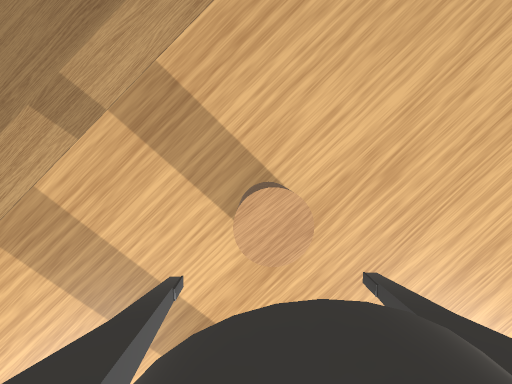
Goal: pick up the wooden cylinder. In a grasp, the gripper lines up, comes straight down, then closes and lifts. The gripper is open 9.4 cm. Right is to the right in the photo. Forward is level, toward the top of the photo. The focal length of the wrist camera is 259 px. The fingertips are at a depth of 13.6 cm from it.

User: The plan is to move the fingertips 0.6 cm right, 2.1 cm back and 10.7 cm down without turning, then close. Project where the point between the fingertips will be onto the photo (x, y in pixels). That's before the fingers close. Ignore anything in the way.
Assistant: [271, 252]

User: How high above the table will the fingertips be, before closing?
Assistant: 5.4 cm

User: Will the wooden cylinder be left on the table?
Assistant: Yes.
